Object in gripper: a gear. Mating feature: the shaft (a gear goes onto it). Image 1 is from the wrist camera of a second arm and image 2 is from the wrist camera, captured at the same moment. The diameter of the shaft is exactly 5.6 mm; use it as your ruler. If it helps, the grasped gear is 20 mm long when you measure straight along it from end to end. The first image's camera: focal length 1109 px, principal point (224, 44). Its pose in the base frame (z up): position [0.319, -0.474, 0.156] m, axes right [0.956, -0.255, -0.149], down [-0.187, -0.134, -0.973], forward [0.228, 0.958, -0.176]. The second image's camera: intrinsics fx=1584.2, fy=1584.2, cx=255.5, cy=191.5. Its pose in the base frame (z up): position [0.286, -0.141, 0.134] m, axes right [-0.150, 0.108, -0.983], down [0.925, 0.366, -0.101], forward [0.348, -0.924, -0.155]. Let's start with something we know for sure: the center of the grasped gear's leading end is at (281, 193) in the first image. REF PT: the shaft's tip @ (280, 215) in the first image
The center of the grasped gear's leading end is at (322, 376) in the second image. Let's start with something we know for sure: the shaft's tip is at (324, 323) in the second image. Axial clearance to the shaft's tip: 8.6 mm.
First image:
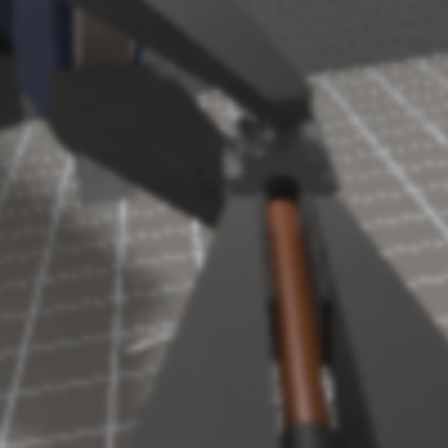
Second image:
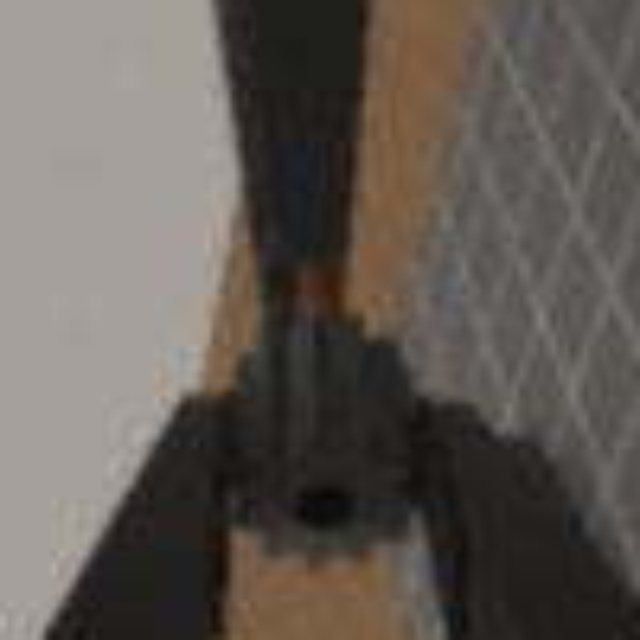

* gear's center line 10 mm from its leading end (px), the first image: (278, 171)
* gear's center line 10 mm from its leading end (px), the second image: (323, 439)
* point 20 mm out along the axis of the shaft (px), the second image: (328, 446)
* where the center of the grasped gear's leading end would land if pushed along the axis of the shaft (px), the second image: (320, 326)
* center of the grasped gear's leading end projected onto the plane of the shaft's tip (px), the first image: (284, 213)
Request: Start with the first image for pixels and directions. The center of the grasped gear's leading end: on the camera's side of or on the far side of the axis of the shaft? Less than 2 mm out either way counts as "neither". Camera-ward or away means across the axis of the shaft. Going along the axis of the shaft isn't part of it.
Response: neither
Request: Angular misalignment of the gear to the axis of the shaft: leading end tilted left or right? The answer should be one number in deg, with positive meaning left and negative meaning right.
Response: 0
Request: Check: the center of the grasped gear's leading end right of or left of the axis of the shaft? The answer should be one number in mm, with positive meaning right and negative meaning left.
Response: 0.6
